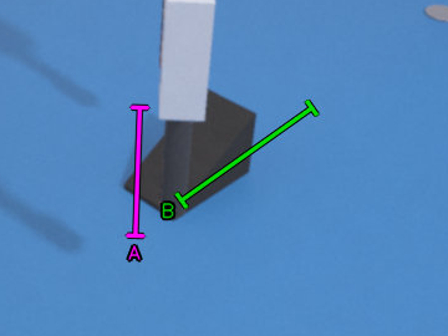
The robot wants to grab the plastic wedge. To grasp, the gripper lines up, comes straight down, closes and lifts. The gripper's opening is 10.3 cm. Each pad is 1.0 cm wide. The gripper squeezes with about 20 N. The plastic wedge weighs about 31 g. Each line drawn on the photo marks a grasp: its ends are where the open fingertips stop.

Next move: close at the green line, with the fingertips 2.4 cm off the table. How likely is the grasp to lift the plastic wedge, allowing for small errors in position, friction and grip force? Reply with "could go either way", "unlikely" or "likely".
unlikely
